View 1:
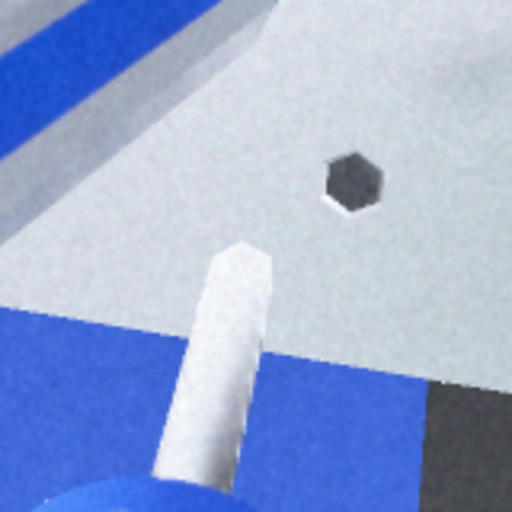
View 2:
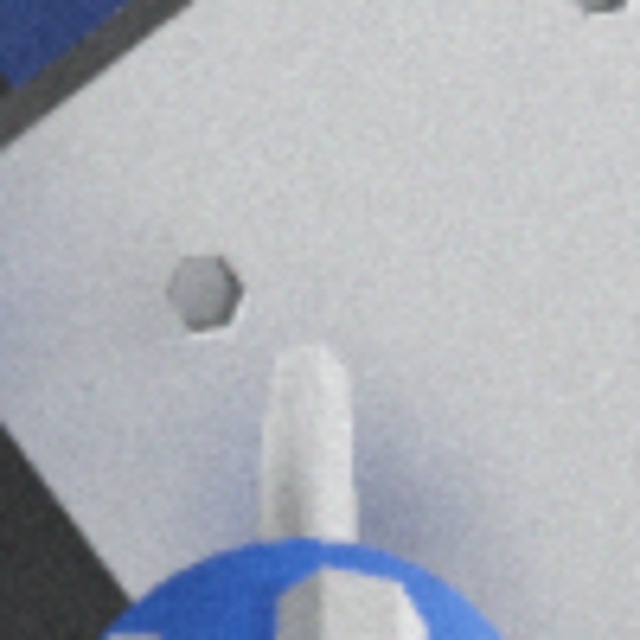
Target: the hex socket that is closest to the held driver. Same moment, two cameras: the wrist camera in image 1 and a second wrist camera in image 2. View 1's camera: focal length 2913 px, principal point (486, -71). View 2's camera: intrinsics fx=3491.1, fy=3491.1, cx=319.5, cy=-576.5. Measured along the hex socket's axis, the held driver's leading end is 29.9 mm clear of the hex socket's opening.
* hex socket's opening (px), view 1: (351, 184)
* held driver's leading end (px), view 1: (242, 271)
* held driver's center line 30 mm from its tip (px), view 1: (204, 431)
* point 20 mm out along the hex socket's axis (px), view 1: (278, 261)
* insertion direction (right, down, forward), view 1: [0.24, -0.21, 0.95]
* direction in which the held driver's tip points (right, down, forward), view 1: [0.00, -0.22, 0.98]
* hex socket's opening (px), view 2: (207, 296)
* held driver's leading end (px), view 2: (307, 381)
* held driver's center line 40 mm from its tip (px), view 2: (304, 616)
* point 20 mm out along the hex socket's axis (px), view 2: (257, 326)
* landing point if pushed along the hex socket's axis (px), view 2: (227, 329)
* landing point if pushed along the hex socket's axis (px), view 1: (356, 156)

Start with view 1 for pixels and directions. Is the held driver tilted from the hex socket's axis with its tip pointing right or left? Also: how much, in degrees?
left, 14°

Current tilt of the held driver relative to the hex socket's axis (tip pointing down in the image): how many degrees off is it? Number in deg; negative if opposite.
0

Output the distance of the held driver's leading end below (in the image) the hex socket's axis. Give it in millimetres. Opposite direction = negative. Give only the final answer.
-2

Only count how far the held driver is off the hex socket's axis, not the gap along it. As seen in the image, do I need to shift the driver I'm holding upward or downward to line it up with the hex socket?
downward

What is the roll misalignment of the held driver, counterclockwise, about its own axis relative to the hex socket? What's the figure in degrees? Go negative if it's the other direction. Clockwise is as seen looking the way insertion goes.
+5
